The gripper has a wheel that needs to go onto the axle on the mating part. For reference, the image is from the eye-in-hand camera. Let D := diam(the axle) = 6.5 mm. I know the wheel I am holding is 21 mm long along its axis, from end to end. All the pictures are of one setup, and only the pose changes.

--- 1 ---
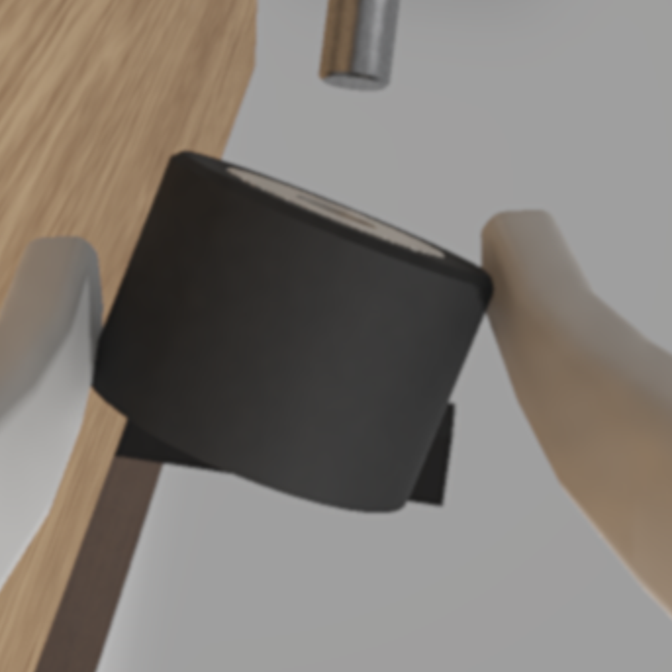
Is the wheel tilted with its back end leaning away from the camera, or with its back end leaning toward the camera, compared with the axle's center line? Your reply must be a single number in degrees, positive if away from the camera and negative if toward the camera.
10
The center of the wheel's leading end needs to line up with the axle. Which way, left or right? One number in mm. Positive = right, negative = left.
0
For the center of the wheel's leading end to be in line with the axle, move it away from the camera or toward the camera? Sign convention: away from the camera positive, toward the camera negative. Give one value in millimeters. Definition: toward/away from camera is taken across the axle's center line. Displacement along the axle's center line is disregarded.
4

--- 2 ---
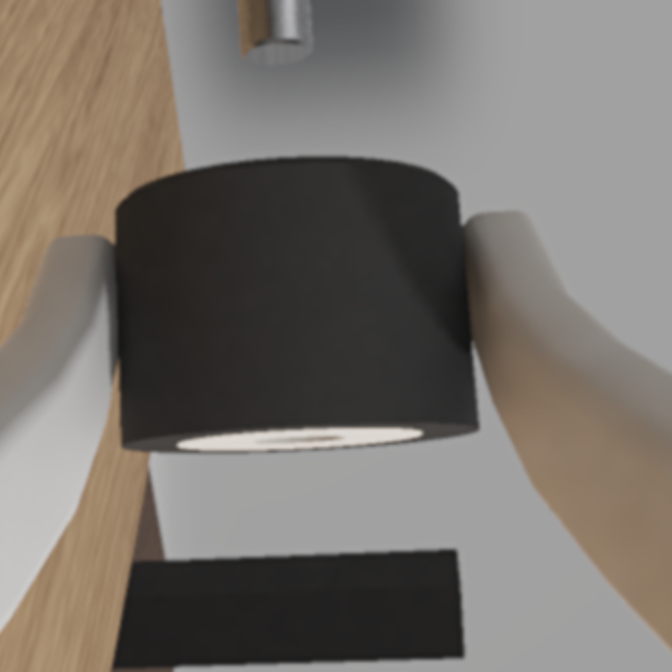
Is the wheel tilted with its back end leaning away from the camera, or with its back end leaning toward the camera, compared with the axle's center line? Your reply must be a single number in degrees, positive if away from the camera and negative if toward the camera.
0
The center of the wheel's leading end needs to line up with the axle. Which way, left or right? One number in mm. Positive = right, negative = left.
0
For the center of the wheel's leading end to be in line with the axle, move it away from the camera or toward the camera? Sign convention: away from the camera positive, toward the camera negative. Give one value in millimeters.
0

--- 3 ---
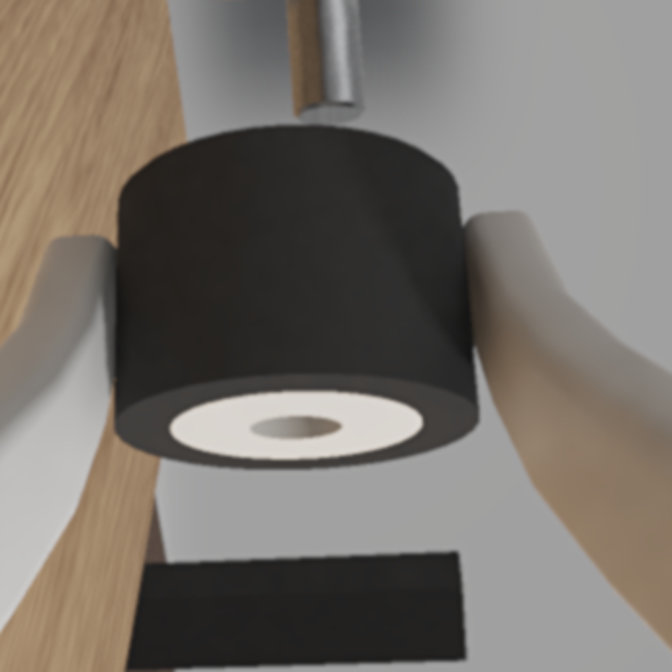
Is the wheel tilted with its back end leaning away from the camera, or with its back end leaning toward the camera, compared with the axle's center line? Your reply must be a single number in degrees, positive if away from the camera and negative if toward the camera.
-10
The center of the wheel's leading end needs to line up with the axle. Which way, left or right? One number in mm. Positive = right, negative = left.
4
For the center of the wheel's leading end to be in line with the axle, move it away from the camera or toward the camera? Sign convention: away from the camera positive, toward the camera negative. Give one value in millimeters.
0

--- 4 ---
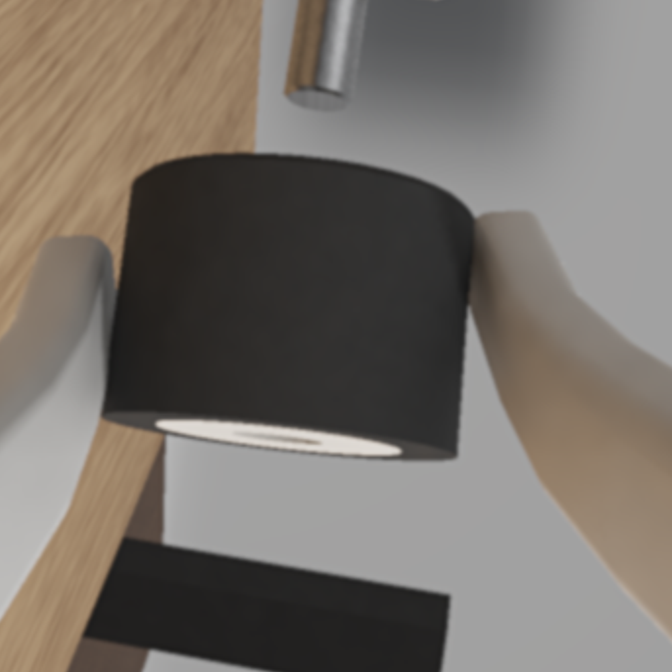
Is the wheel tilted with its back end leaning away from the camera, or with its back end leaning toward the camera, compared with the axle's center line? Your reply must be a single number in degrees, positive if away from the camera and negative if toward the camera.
0
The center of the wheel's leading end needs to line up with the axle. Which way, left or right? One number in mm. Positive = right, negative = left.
0
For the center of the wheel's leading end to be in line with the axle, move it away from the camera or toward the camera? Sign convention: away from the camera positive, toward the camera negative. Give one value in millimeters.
6

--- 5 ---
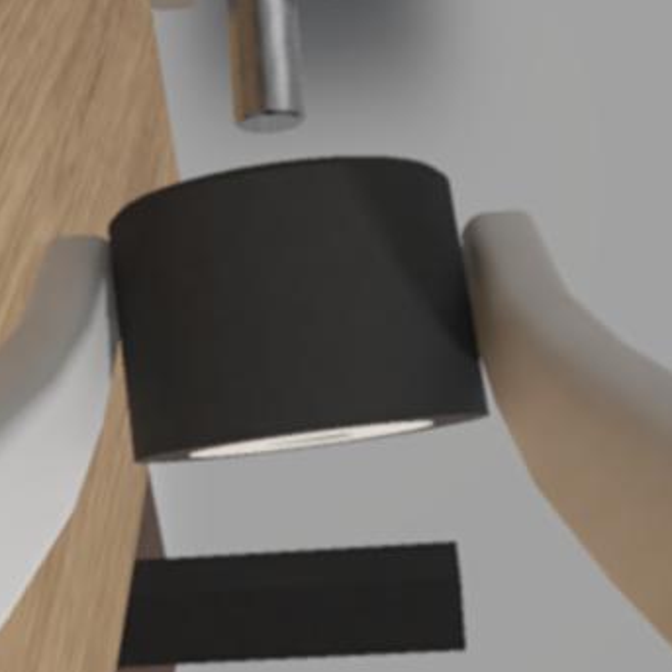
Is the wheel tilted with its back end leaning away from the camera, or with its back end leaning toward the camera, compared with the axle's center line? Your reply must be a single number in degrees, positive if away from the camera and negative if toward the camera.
1
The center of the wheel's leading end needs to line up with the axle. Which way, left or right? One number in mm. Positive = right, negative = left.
0
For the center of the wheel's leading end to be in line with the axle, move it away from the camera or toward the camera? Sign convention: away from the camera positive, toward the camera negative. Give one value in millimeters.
3

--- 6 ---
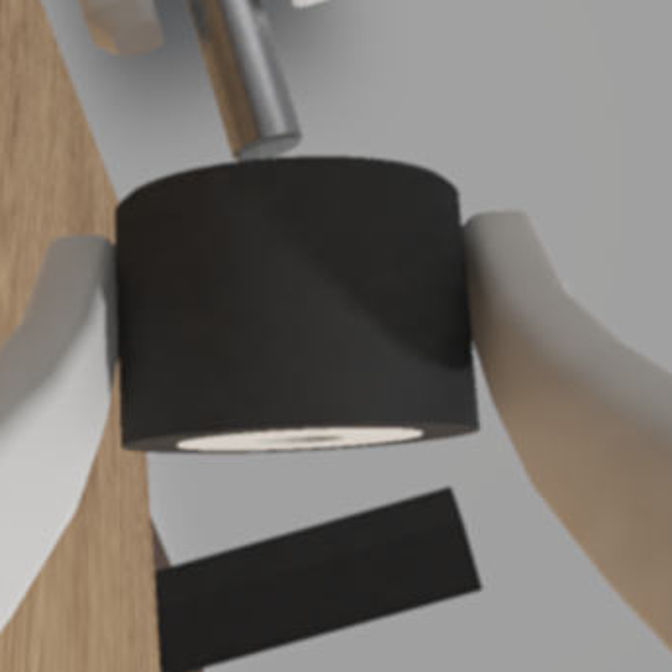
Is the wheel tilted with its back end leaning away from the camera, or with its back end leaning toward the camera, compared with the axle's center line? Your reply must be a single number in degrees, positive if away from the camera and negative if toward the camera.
-2
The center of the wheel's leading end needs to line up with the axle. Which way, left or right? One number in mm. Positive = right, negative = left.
0
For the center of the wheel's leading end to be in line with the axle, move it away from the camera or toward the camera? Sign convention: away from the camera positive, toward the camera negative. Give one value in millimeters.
-1
